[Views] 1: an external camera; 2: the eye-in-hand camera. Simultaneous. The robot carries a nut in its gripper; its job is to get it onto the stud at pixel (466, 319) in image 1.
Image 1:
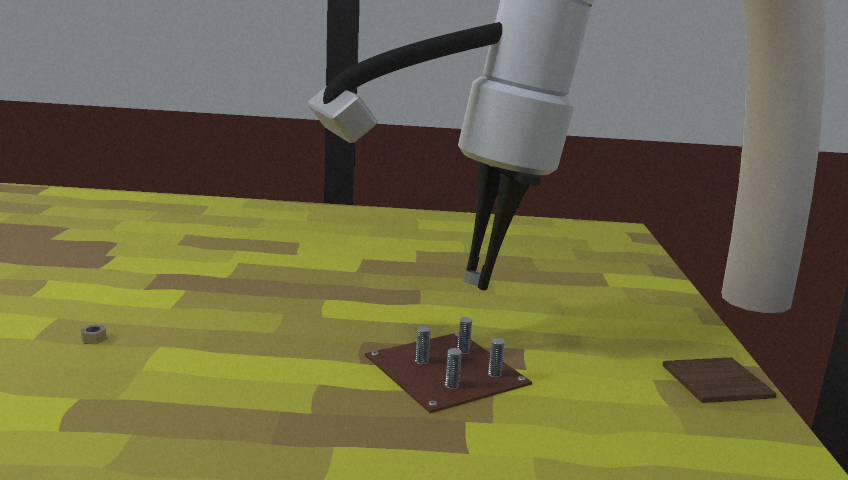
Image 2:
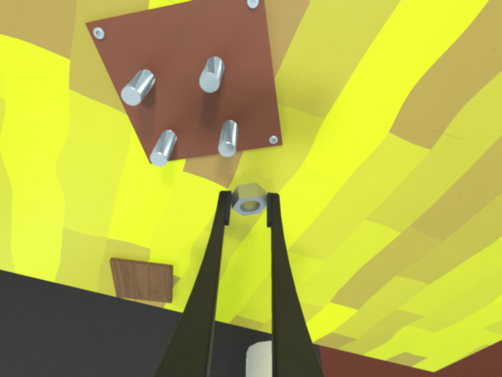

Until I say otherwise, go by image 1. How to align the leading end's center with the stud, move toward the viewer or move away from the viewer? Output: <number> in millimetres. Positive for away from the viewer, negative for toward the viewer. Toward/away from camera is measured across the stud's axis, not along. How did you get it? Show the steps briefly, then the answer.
Image 1: leading end at [474, 283], stud at [466, 319]
Image 2: leading end at [248, 192], stud at [226, 150]
Let g be the gap along the axis, d the offset away from image 1's camera, and s the offset to the right in image 1
s ≈ 4.3 mm
In image 1 it looks 27.9 mm out along the axis: 0.91 g + 0.41 d = 27.9
In image 2 it looks 14.2 mm across the axis (right is positive): 0.96 d - 0.29 s = 14.2
Solving: g = 23.4 mm, d = 16.1 mm
=> -16.1
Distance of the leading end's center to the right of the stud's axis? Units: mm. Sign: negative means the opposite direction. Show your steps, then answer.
Leading end at [474, 283], stud at [466, 319]
Gap along the axis ≈ 23.4 mm
Pushed straight on, it lands at [472, 311]
Its miss has a component of 5.6 px to the right
Scale that way ≈ 1.3 px/mm
Offset = 5.6 / 1.3 = 4.3 mm
=> 4.3
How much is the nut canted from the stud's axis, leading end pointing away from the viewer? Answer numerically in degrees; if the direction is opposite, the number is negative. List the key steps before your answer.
Leading end at [474, 283]
10 mm back along its center line: [477, 271]
If it were straight, that would be at [475, 271]
The difference has a component of 1.1 px away from the viewer
At about 0.46 px/mm, that's 1.1 / 0.46 = 2.4 mm
Its rear end leans asin(2.4 / 10) = 14° that way, so its leading end points toward the viewer
=> -14
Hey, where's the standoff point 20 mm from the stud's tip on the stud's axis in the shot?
[468, 295]
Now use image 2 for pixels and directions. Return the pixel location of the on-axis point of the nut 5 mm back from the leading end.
[249, 200]
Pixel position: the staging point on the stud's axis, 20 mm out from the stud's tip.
[223, 170]
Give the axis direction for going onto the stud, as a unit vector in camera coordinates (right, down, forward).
[0.02, -0.62, 0.78]
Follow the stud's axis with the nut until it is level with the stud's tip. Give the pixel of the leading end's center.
[249, 166]
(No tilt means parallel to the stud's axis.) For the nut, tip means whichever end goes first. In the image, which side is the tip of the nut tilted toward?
Left
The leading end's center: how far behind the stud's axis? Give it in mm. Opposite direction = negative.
9.8
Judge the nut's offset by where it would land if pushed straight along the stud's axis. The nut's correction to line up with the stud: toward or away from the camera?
Toward
